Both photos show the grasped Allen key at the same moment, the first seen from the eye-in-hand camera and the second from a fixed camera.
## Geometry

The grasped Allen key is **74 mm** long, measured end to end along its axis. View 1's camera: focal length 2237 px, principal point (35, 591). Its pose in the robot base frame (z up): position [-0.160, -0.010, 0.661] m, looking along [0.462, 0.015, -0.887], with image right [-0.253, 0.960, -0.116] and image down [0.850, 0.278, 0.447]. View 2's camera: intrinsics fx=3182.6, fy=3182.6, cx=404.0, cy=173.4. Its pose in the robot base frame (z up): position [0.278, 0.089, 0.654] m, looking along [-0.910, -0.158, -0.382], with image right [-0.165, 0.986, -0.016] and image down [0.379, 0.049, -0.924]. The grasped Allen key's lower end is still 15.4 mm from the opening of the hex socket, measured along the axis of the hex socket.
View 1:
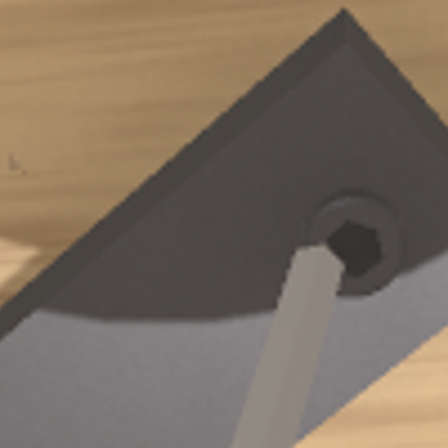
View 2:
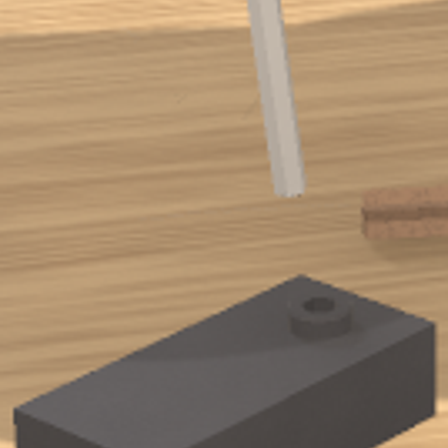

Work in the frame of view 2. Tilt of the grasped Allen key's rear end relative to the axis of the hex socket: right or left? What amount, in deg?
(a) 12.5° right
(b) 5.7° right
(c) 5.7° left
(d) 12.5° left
c
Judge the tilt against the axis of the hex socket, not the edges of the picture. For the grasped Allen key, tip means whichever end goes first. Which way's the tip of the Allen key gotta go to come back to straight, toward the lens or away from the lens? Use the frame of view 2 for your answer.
Toward
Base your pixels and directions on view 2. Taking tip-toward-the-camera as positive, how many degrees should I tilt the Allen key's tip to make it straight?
2.8 degrees
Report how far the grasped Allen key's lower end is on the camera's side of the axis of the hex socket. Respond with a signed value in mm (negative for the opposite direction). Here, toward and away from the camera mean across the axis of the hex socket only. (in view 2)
-3.1
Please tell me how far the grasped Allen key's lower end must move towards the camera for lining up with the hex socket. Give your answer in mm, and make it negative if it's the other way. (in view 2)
3.1
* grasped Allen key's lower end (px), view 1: (316, 269)
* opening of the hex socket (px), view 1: (353, 249)
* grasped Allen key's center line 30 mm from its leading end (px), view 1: (268, 426)
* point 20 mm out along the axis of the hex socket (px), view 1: (356, 329)
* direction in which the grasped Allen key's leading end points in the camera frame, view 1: [0.22, -0.48, 0.85]
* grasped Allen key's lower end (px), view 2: (290, 191)
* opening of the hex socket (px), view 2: (320, 305)
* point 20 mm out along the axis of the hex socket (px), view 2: (316, 167)
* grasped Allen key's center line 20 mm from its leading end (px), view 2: (271, 54)
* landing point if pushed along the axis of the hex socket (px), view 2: (294, 296)
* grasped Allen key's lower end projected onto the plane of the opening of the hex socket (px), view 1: (317, 211)
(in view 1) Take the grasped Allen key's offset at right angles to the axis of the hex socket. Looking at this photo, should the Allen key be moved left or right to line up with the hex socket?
It should be moved right.
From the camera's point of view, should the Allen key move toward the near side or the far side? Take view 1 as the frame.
Toward the far side.
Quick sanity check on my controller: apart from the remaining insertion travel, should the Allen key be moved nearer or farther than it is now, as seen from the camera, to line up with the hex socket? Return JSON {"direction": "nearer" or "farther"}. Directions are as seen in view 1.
{"direction": "farther"}
